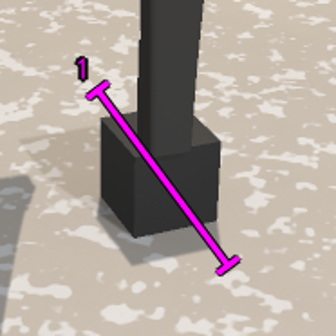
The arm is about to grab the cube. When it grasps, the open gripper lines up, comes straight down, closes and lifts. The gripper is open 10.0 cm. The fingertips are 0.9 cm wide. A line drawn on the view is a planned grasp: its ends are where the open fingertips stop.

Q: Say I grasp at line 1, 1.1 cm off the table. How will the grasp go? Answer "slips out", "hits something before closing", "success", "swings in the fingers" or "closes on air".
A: success
